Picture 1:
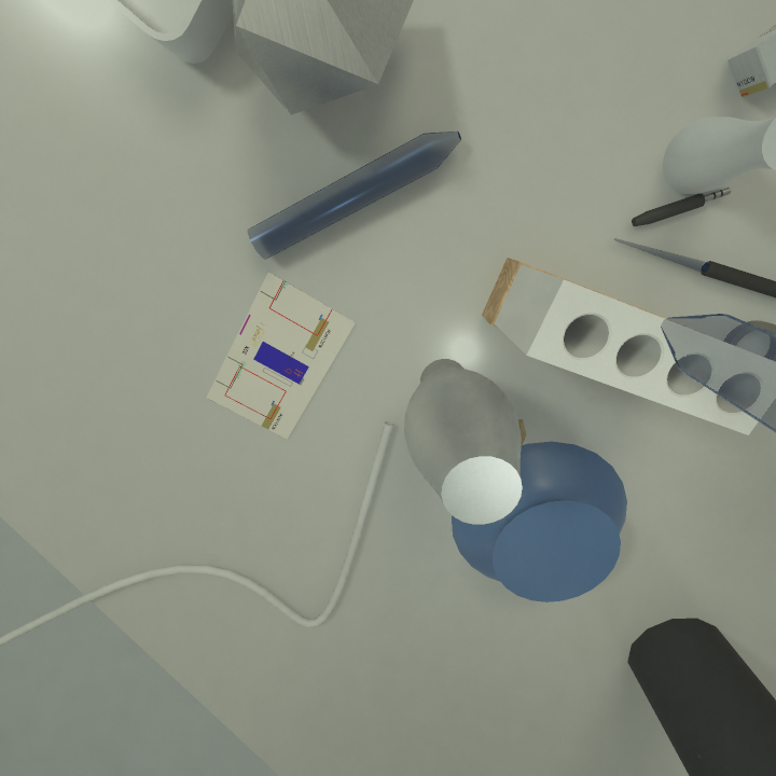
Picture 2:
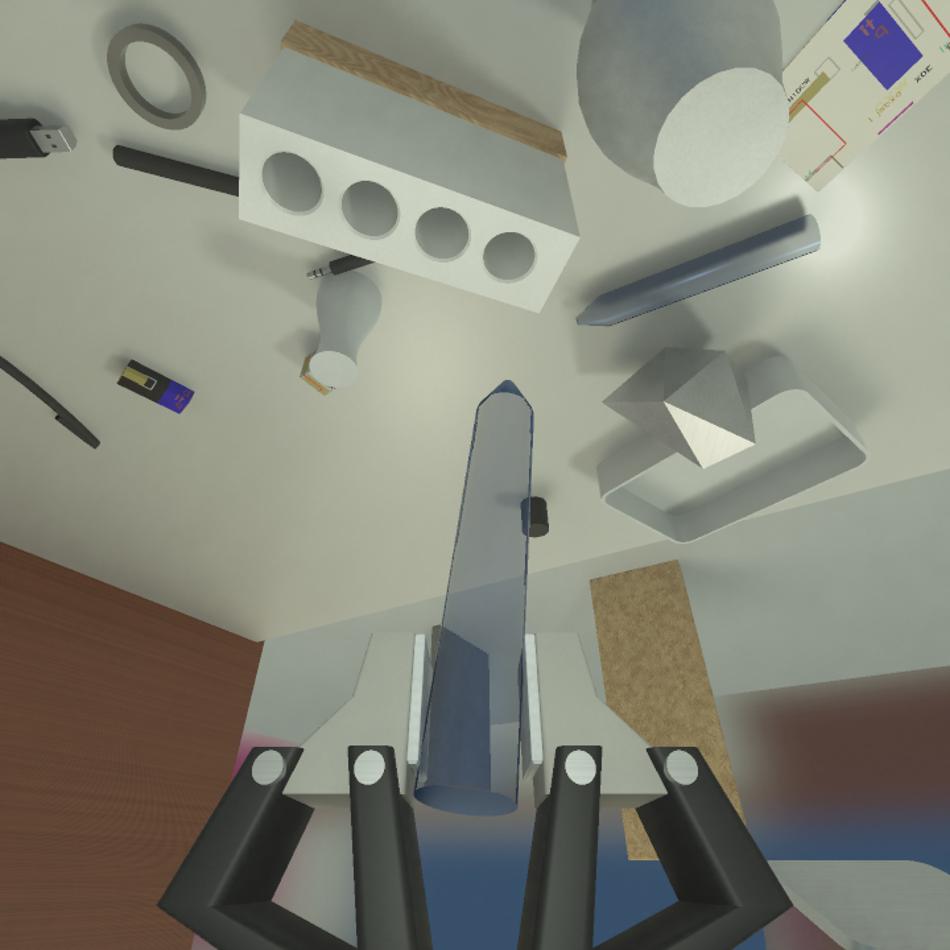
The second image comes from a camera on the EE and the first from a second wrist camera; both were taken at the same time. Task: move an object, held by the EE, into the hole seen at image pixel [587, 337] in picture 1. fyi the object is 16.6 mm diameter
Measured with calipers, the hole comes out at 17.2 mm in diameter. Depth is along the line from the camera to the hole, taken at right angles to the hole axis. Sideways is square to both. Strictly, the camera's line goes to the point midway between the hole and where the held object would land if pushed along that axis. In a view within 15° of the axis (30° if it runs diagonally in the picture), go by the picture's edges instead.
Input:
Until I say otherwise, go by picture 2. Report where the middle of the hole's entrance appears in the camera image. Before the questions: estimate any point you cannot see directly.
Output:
(508, 258)
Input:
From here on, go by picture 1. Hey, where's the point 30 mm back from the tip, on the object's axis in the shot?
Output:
(758, 373)
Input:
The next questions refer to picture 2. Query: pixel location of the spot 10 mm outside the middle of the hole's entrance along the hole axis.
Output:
(510, 275)
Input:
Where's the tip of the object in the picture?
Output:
(507, 385)
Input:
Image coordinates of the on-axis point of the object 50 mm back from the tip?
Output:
(495, 508)
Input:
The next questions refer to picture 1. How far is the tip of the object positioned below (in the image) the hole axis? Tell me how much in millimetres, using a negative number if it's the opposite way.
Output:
-14.3
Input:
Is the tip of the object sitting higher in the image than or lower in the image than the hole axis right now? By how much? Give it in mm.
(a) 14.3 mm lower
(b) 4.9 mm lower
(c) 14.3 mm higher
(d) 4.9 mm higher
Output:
c
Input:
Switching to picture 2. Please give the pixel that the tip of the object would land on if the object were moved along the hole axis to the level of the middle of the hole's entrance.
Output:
(503, 297)
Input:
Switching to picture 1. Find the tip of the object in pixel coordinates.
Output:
(668, 324)
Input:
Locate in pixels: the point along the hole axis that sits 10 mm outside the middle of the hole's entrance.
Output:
(598, 344)
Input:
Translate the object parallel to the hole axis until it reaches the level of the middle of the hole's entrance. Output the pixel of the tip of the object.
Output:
(597, 297)
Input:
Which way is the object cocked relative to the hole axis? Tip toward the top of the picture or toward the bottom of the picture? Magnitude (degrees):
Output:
up, 5 degrees
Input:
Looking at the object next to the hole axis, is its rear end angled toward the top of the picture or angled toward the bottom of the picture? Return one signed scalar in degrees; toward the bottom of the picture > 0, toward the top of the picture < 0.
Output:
5
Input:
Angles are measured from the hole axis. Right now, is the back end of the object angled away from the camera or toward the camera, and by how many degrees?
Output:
Away from the camera, 9 degrees
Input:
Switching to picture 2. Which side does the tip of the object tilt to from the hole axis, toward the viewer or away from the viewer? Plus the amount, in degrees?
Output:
away, 8 degrees
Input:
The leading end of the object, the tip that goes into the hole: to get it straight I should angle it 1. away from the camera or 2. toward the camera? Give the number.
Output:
2
